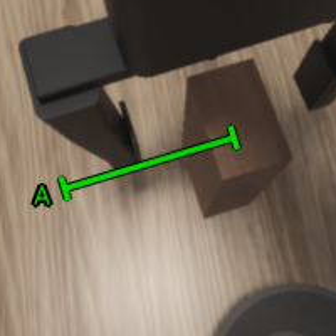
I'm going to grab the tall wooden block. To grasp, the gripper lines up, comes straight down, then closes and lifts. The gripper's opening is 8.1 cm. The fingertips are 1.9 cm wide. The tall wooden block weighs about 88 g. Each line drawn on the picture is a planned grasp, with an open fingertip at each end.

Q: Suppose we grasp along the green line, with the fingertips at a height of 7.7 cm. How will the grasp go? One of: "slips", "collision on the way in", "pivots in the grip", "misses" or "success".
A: collision on the way in
